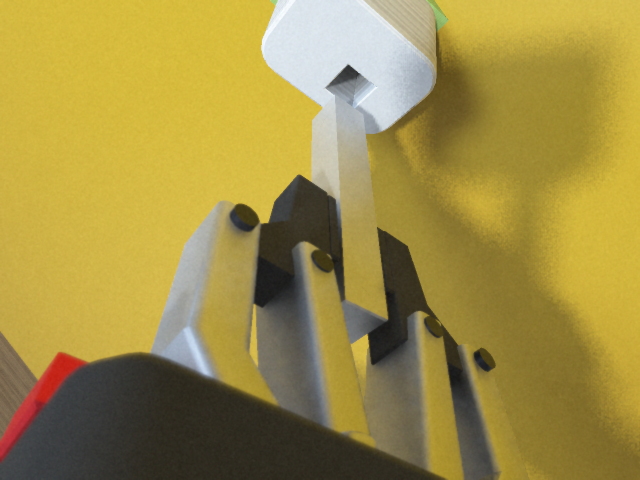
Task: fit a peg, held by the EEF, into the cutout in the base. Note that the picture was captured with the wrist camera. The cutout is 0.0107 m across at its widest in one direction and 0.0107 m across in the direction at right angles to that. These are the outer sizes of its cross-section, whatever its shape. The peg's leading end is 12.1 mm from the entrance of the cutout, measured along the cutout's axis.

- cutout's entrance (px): (350, 88)
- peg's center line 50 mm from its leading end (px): (344, 242)
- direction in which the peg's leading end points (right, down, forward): [0.01, -0.73, 0.69]
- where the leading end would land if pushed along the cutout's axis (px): (341, 92)
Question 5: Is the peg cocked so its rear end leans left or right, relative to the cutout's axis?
right
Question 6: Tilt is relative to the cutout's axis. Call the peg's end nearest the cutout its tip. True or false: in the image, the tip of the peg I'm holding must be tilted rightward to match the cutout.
True
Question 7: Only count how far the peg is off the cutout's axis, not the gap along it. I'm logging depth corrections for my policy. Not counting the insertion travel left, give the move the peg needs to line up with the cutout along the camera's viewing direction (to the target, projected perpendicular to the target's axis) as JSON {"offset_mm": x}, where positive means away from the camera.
{"offset_mm": -2}
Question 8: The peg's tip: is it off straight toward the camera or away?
Away, by 6°.
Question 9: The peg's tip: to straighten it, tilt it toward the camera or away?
Toward, by 6°.
